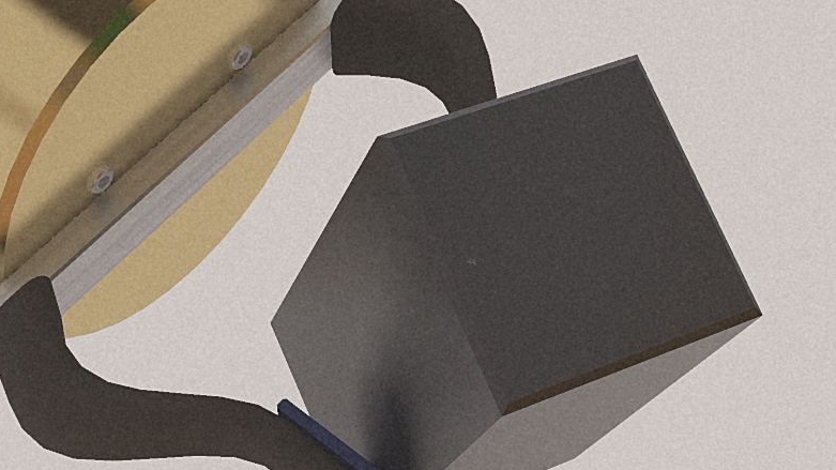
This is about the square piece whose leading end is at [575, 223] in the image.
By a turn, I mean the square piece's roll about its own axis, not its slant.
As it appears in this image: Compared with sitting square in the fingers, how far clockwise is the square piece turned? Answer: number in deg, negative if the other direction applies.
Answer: 24.5

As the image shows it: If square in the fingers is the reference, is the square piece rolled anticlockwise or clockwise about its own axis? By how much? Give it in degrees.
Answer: 24.5° clockwise
